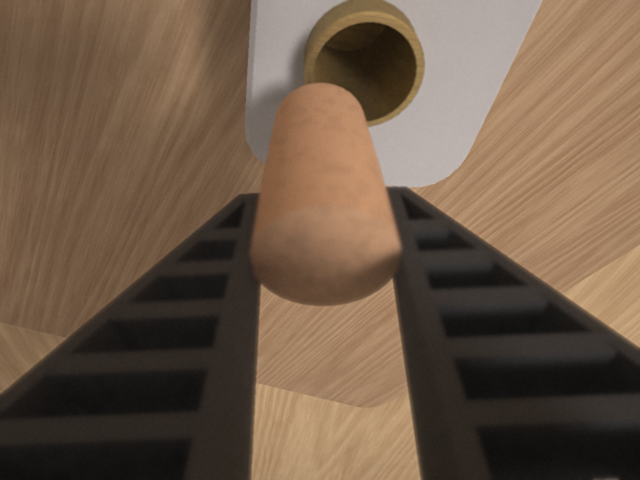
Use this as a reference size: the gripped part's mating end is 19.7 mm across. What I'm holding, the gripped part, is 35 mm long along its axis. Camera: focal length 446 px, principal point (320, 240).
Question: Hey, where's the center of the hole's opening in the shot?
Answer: (364, 76)
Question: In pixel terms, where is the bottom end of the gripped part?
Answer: (319, 125)
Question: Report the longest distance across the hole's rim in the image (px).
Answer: 107 px
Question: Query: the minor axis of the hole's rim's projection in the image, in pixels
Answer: 97 px
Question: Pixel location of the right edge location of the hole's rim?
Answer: (416, 67)
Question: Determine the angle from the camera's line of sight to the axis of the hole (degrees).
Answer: 27°
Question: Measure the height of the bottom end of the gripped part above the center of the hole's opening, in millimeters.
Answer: 6.4 mm
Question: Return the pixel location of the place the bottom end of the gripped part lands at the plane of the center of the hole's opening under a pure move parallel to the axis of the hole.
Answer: (318, 108)
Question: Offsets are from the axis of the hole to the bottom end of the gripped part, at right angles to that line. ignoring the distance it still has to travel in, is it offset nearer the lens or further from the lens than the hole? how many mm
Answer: further from the lens, 5.1 mm
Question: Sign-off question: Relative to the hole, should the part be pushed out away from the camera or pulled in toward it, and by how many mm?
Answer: In toward the camera, 5.1 mm
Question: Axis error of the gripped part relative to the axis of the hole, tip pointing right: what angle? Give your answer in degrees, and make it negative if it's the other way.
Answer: 1
